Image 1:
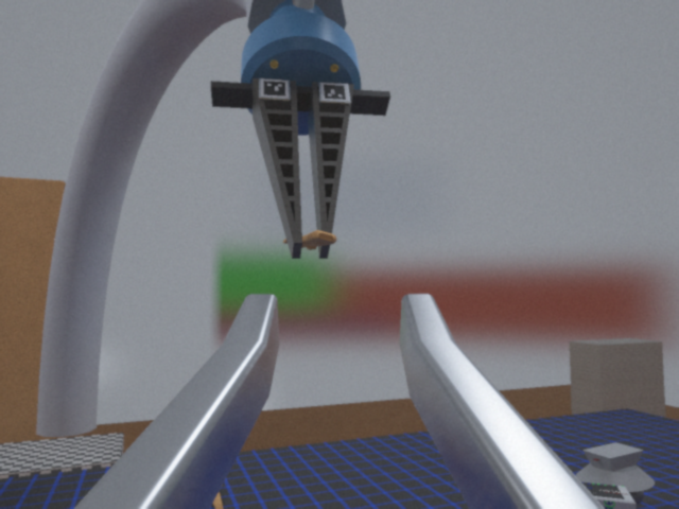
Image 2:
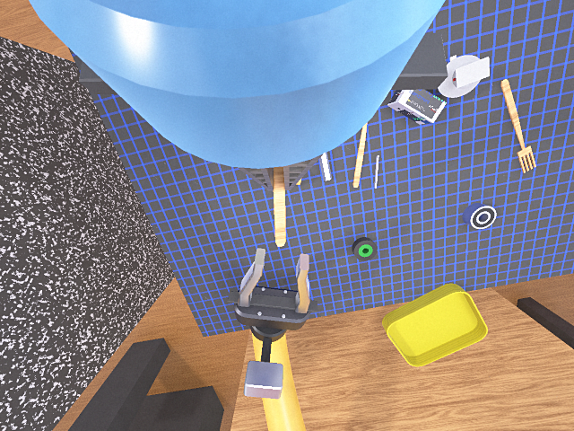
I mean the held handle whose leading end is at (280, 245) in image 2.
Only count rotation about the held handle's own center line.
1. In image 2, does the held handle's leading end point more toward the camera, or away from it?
away
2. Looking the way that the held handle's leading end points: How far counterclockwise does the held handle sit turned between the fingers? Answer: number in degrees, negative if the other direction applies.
14.3
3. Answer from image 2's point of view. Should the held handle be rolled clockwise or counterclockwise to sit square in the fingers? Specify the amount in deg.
clockwise, 14.3°
